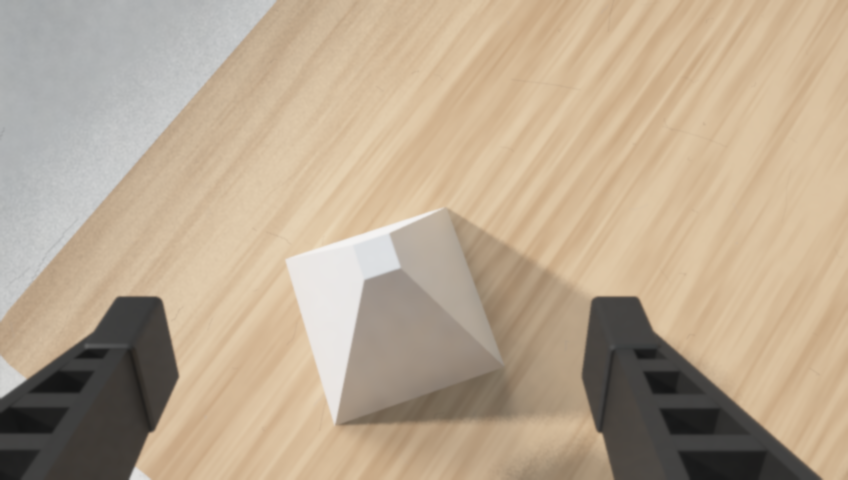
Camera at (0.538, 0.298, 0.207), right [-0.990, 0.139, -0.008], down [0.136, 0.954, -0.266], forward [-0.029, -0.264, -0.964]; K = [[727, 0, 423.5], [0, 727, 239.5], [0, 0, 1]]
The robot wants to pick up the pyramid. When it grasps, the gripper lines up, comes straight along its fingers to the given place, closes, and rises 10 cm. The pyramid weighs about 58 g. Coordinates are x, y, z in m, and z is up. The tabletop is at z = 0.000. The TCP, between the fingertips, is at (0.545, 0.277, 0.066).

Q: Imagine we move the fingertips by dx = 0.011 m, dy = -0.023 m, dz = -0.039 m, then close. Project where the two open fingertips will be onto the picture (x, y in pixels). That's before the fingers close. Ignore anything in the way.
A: (176, 277) and (492, 277)

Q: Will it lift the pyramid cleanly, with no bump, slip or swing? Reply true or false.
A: true

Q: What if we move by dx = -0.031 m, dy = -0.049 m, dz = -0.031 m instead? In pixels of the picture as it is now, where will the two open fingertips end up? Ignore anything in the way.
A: (324, 145) and (641, 144)

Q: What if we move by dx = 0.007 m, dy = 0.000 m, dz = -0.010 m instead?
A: (157, 349) and (544, 349)
